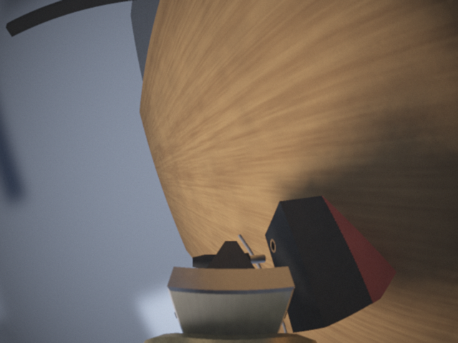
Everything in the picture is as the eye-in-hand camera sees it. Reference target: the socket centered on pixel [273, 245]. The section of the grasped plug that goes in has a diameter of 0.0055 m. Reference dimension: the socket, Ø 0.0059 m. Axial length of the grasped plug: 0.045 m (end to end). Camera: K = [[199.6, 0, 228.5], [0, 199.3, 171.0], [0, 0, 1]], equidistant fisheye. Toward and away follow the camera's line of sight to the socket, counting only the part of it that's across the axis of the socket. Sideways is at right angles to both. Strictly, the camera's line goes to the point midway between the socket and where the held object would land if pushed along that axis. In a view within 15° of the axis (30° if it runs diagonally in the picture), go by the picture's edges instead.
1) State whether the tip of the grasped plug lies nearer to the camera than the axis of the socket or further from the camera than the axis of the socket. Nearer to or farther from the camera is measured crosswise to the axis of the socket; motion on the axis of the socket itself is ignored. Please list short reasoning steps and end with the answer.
Tip at (265, 258), socket at (273, 245)
Gap along the axis ≈ 2.7 mm
Pushed straight in, it lands at (269, 257)
Its miss has a component of 5.4 px further from the camera
Scale that way ≈ 0.54 px/mm
Offset = 5.4 / 0.54 = 10.0 mm
=> further
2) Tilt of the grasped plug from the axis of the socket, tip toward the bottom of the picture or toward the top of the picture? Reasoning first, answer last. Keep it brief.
Tip at (265, 258)
30 mm back along its center line: (217, 261)
If it were straight, that would be at (217, 265)
The difference has a component of 3.6 px toward the top of the picture
At about 1.61 px/mm, that's 3.6 / 1.61 = 2.2 mm
Its tail end leans asin(2.2 / 30) = 4° that way, so its tip points toward the bottom of the picture
=> down
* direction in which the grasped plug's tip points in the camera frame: [0.99, 0.02, 0.16]
